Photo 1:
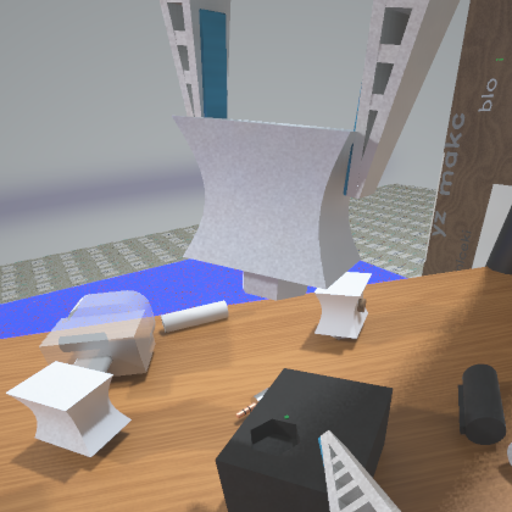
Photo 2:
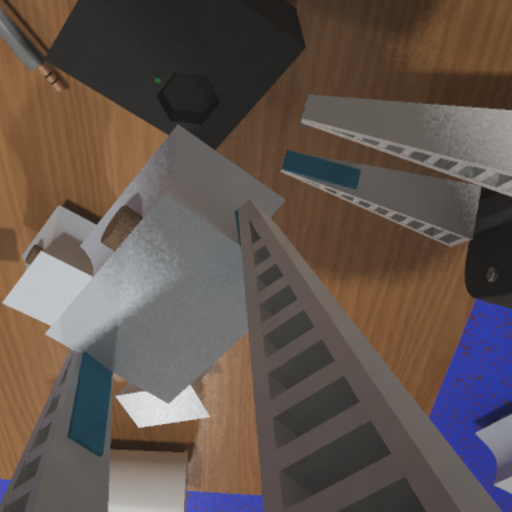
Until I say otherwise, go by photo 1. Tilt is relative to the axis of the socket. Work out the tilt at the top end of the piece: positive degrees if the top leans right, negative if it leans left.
+8°

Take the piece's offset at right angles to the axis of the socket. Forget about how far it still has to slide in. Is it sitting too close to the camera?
Yes

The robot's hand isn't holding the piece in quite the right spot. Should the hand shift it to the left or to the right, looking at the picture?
It should shift it to the left.

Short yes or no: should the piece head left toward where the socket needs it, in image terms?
Yes
